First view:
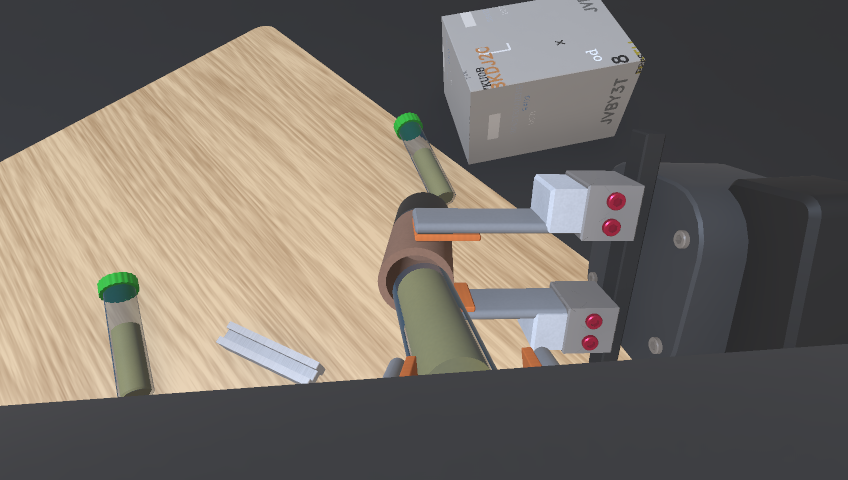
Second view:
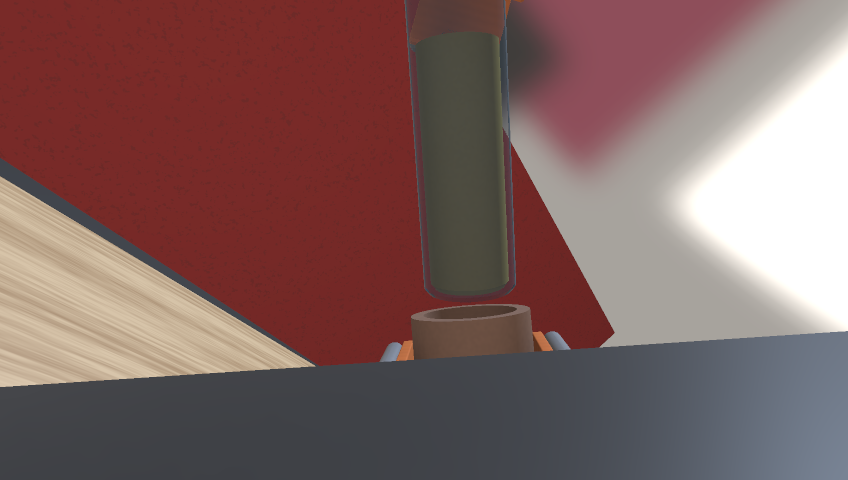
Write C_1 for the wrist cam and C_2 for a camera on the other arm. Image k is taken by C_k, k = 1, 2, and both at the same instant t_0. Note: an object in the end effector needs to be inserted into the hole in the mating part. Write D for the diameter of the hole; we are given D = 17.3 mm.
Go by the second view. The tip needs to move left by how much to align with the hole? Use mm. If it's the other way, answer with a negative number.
+0.4
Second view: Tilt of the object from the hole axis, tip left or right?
left
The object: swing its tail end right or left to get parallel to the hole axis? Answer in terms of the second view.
left
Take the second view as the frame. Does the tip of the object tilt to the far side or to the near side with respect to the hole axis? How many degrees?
12° to the far side
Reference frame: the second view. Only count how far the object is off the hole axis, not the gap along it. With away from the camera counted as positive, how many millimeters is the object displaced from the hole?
-1.9 mm
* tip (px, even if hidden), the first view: [421, 288]
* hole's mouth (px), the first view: [415, 282]
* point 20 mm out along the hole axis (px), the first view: [411, 320]
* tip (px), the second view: [470, 289]
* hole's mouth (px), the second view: [469, 311]
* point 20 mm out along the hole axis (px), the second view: [460, 205]
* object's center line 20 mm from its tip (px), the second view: [464, 179]
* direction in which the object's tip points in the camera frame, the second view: [0.06, 0.99, 0.14]
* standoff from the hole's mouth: 4.2 mm
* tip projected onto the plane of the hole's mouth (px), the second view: [472, 312]
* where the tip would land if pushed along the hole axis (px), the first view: [422, 281]
